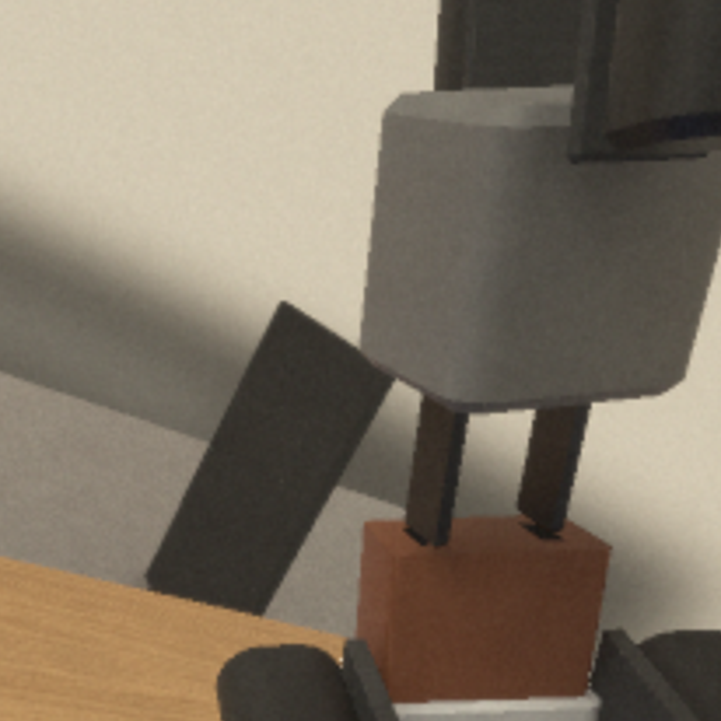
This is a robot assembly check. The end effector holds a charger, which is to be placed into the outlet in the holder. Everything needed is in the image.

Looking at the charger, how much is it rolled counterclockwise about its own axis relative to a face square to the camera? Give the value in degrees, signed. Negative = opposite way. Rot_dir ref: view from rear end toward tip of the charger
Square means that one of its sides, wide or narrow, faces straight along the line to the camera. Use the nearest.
34
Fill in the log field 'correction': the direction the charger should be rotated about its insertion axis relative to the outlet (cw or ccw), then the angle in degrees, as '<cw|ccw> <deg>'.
cw 13
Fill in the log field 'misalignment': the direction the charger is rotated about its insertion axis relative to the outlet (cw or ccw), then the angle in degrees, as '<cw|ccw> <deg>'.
ccw 13
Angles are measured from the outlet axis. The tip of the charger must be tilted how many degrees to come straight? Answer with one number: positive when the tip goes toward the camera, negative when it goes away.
+8°
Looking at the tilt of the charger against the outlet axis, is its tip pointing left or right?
Left
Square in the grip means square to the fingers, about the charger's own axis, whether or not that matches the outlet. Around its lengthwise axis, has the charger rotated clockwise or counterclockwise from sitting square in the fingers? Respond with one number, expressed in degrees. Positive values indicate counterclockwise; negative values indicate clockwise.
13
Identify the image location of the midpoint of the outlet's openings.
[481, 533]
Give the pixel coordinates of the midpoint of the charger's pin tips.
[482, 529]
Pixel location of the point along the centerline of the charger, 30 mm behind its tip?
[541, 201]
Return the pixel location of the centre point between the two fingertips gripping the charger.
[564, 177]
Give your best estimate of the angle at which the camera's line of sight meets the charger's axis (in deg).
68°
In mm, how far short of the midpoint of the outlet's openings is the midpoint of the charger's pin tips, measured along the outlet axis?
1.8 mm
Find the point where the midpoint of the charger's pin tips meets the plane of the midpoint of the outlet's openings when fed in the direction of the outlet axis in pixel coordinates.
[480, 546]
